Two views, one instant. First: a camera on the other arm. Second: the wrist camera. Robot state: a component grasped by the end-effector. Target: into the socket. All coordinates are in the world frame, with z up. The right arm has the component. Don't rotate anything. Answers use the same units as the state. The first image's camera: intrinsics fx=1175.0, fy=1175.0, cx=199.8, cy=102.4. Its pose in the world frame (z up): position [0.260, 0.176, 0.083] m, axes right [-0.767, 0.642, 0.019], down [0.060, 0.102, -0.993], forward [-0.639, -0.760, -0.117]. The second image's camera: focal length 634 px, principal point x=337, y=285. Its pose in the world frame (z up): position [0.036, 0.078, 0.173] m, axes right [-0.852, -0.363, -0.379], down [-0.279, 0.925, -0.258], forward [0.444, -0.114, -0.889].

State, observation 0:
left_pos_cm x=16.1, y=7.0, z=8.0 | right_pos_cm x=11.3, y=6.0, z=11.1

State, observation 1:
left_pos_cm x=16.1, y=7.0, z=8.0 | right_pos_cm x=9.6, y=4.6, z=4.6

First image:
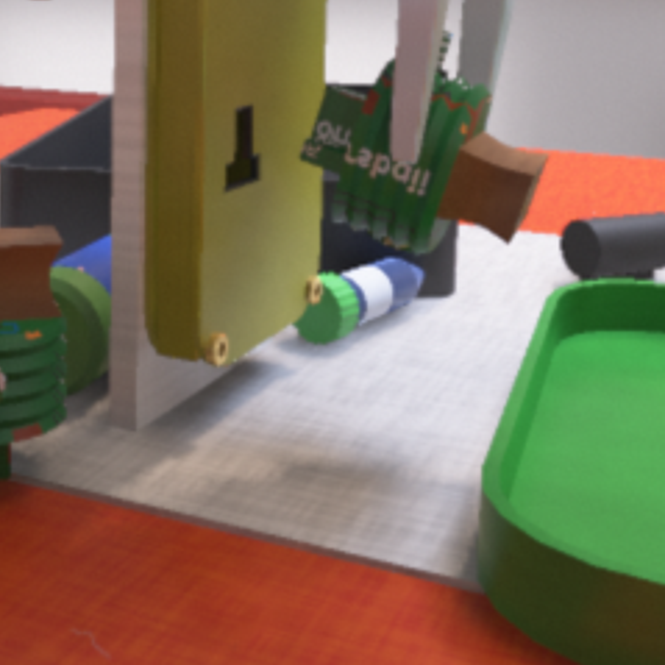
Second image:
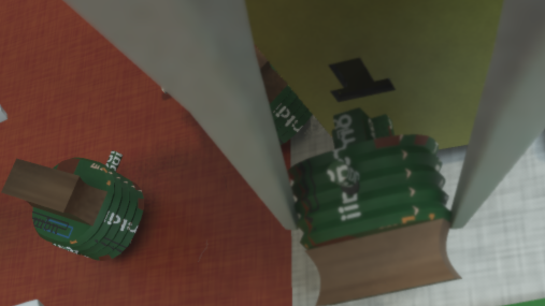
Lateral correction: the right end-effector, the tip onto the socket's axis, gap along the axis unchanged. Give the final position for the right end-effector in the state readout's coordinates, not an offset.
x=9.8, y=4.7, z=4.0

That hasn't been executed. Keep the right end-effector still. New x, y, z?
x=9.6, y=4.6, z=4.6
